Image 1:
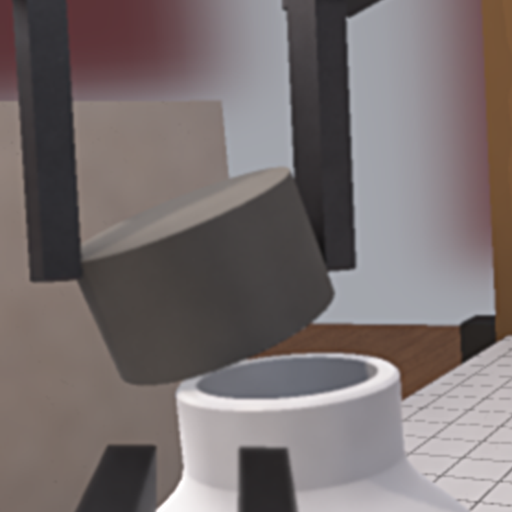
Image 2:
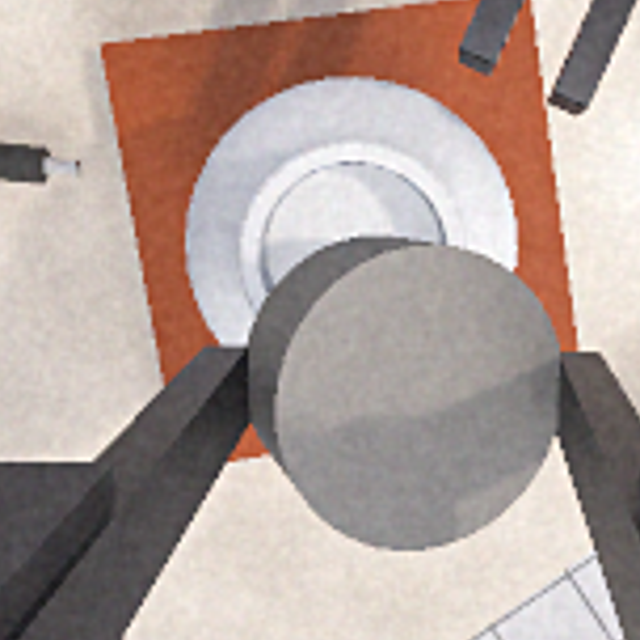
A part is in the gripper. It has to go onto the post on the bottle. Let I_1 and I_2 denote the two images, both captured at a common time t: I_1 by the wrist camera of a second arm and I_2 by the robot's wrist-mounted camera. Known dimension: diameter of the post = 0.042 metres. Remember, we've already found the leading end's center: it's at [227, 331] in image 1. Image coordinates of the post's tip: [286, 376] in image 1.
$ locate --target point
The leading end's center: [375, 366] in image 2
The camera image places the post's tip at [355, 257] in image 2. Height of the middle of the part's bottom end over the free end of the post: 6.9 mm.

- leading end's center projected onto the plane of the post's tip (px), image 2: [374, 359]
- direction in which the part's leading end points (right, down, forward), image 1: [0.35, 0.88, 0.30]
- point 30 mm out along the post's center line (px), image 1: [272, 216]
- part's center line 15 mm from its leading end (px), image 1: [199, 263]
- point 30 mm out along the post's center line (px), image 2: [355, 271]

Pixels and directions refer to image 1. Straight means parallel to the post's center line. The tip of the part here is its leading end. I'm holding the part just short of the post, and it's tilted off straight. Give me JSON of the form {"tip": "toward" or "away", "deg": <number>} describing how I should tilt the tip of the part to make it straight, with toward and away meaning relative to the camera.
{"tip": "toward", "deg": 6}

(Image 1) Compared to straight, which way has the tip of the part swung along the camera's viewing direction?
Away from the camera
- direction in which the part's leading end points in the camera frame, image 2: [-0.41, -0.10, 0.91]

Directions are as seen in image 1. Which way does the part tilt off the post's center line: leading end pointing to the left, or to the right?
right

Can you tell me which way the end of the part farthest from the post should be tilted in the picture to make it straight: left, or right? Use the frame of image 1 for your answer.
Right
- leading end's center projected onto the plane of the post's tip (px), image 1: [230, 364]

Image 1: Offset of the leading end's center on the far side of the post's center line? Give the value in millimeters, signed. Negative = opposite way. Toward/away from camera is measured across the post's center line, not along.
16

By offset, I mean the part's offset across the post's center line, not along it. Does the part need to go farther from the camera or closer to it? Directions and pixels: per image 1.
Closer to the camera, by 16 mm.
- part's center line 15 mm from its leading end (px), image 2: [404, 384]

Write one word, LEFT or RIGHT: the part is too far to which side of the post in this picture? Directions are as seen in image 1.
LEFT
